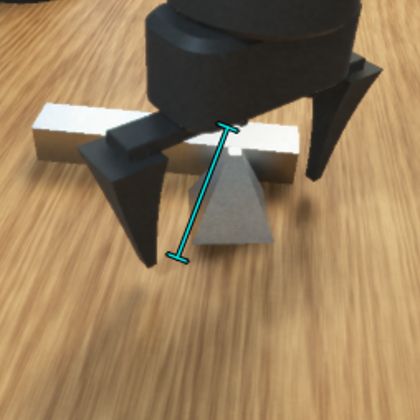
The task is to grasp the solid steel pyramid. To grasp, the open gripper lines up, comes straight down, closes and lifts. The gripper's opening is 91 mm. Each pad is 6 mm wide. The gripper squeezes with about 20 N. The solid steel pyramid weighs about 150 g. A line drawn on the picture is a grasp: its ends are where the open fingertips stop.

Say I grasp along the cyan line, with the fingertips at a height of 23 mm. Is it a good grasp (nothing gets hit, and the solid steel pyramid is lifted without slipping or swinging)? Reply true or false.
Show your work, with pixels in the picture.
Open fingertips: [177, 257] and [227, 127]
Way in: clear.
The fingers overlap it by 6 mm from their tips.
They meet a corner or a slope.
That's too steep for friction to hold.
Answer: false
